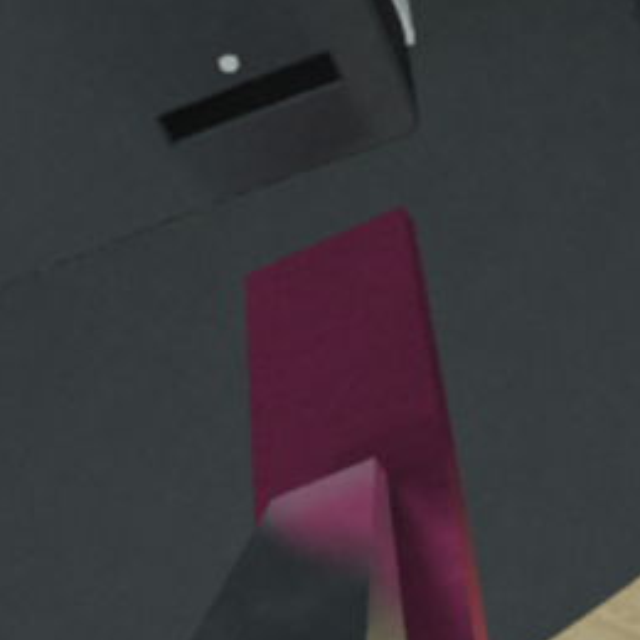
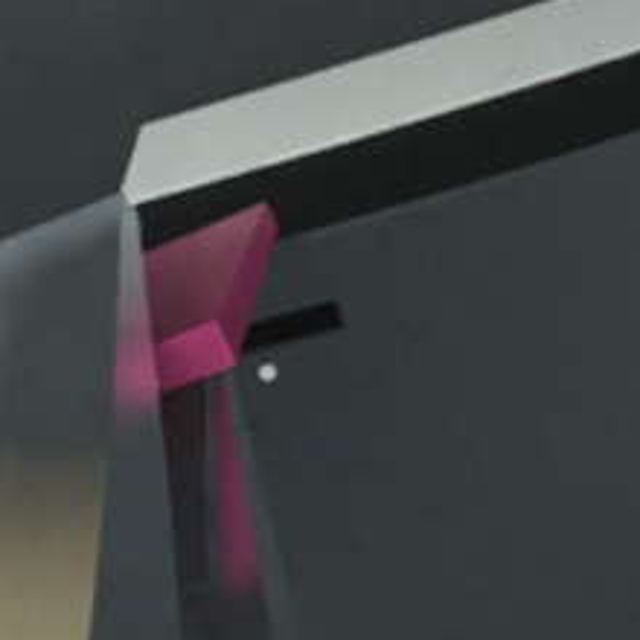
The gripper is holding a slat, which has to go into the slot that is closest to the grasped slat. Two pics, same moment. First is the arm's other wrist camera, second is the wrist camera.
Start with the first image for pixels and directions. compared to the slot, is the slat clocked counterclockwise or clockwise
counterclockwise
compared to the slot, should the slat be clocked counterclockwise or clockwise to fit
clockwise
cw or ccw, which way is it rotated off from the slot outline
ccw
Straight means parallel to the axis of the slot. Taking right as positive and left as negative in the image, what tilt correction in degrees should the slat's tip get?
6°
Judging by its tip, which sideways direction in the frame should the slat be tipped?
Right
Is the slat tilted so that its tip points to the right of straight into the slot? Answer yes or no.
no
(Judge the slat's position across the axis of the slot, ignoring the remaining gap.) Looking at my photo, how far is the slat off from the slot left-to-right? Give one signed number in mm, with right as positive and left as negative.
+10.8 mm
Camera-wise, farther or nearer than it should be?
Farther
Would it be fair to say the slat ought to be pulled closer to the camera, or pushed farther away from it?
pulled
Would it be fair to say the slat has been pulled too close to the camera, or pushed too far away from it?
pushed
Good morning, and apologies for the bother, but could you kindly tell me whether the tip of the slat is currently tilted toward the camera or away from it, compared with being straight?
Toward
